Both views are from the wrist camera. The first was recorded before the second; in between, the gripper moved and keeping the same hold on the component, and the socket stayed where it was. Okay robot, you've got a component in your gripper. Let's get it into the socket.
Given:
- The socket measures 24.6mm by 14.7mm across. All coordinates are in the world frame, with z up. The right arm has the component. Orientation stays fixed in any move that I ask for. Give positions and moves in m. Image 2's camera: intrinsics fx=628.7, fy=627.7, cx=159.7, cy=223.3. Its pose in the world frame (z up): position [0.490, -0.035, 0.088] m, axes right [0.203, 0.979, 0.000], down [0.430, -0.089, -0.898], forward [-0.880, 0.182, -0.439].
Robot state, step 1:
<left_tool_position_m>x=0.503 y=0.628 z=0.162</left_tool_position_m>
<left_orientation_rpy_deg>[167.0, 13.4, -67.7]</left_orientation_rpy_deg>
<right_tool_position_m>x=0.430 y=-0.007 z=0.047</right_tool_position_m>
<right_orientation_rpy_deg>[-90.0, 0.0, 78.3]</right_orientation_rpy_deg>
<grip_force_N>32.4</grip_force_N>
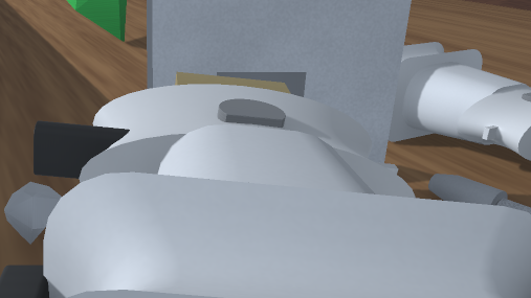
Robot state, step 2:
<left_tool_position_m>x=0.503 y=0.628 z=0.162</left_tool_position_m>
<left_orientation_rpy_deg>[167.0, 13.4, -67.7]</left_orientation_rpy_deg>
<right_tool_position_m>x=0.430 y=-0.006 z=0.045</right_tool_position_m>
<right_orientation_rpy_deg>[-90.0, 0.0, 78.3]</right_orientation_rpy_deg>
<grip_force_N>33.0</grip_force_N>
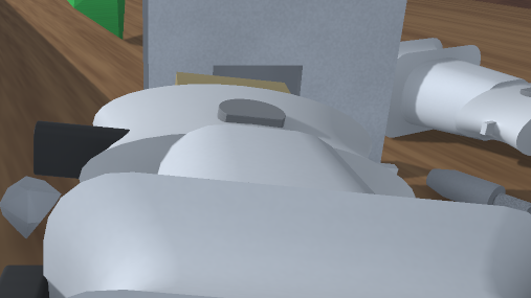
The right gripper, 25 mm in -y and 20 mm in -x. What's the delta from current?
x=-0.020 y=-0.025 z=0.000

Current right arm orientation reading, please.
[-90.0, 0.0, 78.3]

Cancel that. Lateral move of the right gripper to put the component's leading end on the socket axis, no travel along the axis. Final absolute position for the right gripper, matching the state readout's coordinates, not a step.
x=0.432 y=0.006 z=0.040
